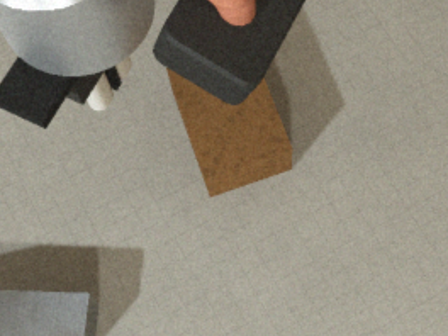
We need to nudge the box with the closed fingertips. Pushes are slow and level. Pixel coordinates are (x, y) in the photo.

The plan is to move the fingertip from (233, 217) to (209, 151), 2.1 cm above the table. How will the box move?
It slides, and turns clockwise by about 10° (seen from above).
